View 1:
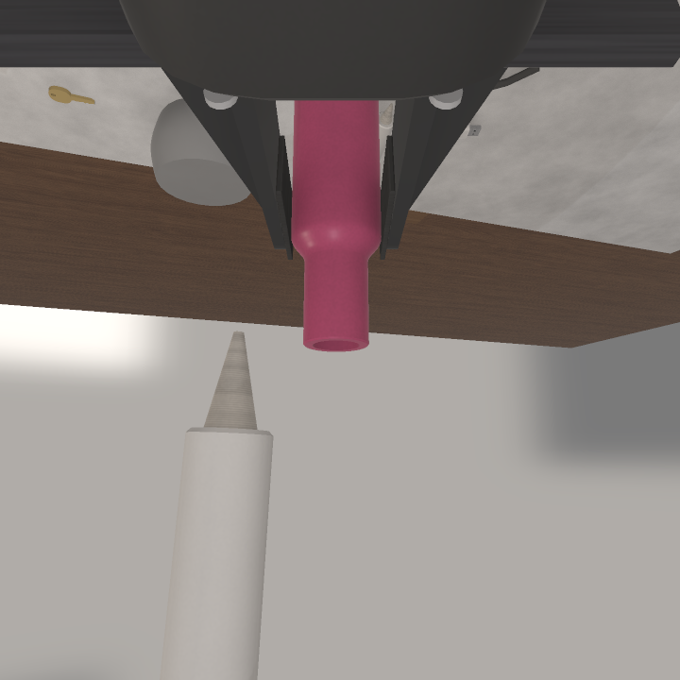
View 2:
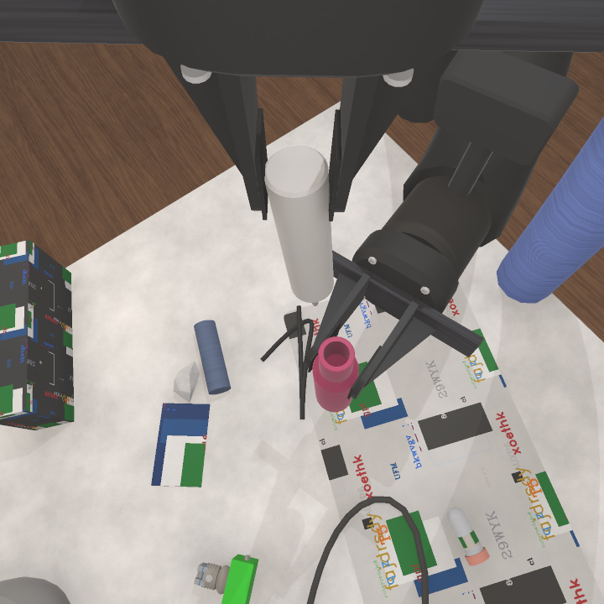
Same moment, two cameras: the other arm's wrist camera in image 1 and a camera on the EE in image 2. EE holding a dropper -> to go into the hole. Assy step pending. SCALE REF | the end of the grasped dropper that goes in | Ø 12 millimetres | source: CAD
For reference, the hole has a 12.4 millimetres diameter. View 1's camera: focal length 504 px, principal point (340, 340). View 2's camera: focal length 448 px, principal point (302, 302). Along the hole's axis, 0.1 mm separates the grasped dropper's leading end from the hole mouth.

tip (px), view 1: (238, 332)
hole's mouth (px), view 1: (336, 345)
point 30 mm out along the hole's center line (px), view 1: (335, 462)
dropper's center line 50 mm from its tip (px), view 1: (219, 561)
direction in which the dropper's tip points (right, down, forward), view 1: [0.04, -0.97, 0.22]
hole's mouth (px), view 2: (336, 353)
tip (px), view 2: (315, 303)
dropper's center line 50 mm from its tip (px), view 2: (307, 253)
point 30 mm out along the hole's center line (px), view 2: (337, 333)
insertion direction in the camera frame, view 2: [0.06, 0.38, 0.92]
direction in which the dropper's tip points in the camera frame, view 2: [0.09, 0.40, 0.91]
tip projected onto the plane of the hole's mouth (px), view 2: (315, 304)
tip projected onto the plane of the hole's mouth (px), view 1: (238, 331)
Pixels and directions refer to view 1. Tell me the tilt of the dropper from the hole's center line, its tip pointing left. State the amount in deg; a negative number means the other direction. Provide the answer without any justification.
-2
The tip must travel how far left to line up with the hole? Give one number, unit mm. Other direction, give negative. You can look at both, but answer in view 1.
-24.1
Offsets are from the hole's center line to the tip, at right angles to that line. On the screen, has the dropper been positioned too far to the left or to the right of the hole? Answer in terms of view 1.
It has been positioned too far to the left.
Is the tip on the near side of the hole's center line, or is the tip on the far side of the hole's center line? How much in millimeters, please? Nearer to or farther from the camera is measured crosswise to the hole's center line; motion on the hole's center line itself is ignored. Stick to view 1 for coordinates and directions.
near side, 13.0 mm
